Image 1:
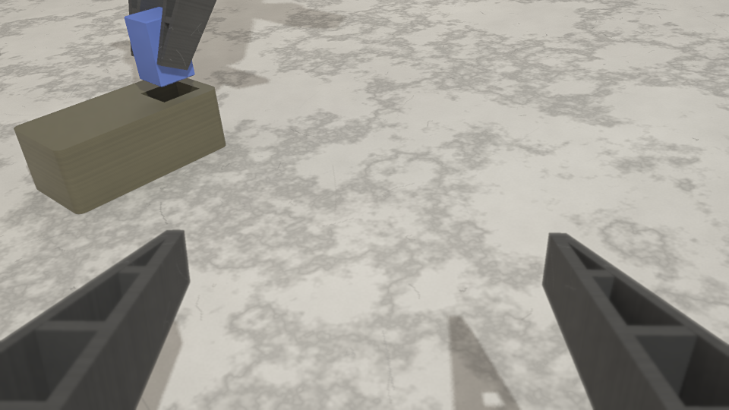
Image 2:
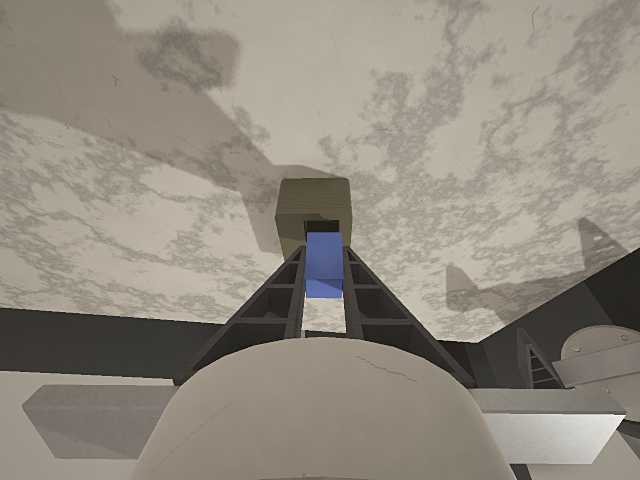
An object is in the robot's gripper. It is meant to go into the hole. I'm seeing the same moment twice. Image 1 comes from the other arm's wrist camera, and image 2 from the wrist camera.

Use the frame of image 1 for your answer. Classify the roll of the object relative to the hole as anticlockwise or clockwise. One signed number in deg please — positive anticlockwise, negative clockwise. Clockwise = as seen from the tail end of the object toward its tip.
-2

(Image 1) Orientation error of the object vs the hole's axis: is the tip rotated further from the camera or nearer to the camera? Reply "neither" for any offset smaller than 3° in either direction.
neither

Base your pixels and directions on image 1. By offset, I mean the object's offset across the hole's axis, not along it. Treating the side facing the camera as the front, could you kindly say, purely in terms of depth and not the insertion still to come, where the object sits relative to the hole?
In front of it

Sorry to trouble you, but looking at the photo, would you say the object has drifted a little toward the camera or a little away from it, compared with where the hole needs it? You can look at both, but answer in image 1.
toward

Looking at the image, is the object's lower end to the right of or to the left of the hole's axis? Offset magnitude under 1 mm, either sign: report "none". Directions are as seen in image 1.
none

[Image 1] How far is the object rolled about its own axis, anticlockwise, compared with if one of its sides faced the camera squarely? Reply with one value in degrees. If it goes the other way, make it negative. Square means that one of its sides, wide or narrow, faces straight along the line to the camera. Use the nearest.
28
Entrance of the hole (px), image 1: [170, 91]
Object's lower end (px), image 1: [167, 77]
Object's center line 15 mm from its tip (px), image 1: [160, 45]
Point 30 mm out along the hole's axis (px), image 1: [154, 26]
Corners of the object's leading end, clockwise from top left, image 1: [141, 79], [173, 68], [193, 75], [161, 87]
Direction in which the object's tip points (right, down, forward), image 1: [0.07, 0.85, 0.52]
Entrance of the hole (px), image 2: [321, 232]
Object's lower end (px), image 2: [324, 242]
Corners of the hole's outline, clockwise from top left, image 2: [303, 220], [339, 220], [339, 243], [305, 243]
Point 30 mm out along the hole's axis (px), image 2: [321, 278]
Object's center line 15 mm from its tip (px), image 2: [324, 265]
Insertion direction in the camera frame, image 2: [0.01, -0.76, 0.65]
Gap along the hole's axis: 7 mm
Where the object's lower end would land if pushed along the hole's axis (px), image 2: [324, 232]
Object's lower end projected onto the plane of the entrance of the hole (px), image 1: [171, 92]
